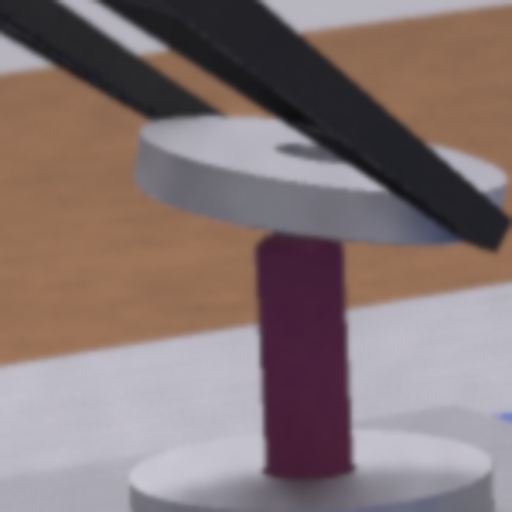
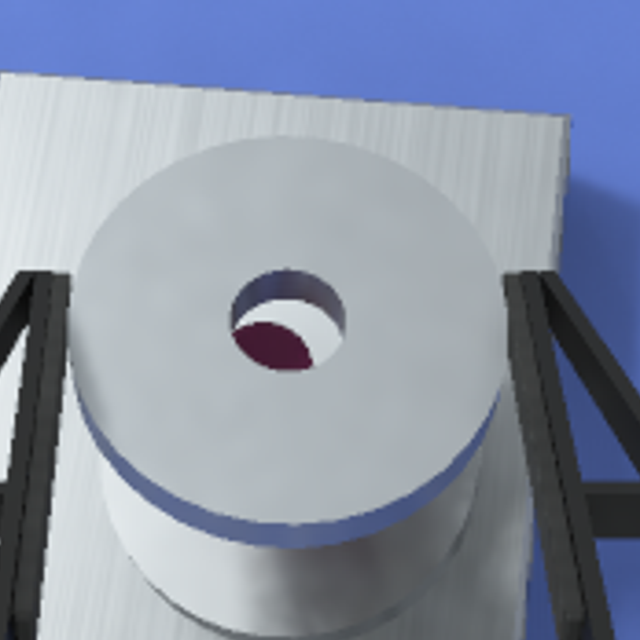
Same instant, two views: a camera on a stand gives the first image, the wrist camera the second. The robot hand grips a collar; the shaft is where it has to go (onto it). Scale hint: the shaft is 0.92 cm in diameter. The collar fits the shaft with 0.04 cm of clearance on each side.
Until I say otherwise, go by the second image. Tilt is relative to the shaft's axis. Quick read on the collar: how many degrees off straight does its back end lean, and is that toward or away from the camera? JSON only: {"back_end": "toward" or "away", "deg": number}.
{"back_end": "away", "deg": 6}
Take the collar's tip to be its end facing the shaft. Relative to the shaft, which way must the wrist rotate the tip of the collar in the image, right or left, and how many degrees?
Right, 9 degrees
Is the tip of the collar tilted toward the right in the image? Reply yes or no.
no
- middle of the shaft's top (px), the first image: [298, 235]
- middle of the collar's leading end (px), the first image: [315, 204]
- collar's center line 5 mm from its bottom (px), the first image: [322, 157]
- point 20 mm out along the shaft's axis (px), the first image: [289, 45]
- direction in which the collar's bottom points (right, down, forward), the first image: [-0.10, 0.97, 0.21]
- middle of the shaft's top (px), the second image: [260, 366]
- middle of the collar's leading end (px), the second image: [286, 349]
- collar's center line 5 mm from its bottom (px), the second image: [287, 322]
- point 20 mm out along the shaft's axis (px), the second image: [233, 285]
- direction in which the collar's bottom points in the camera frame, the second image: [0.00, 0.53, 0.85]
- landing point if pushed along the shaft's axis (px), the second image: [290, 362]
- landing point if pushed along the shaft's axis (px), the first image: [316, 238]
